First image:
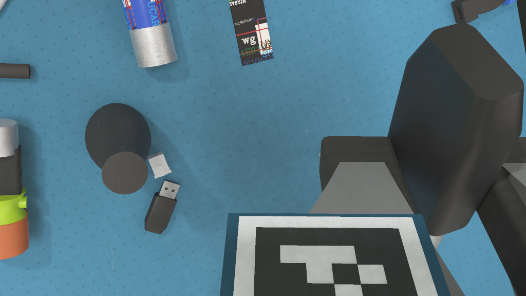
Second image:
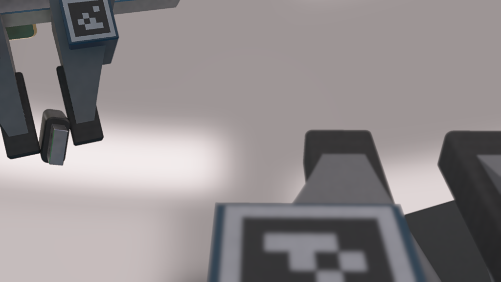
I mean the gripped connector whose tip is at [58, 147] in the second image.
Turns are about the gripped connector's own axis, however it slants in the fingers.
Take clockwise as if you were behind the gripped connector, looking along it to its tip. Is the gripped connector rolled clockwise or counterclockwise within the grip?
Counterclockwise

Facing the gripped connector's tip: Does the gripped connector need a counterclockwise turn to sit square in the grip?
Yes

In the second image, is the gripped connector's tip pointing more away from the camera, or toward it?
Toward

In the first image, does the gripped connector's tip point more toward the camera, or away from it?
Away
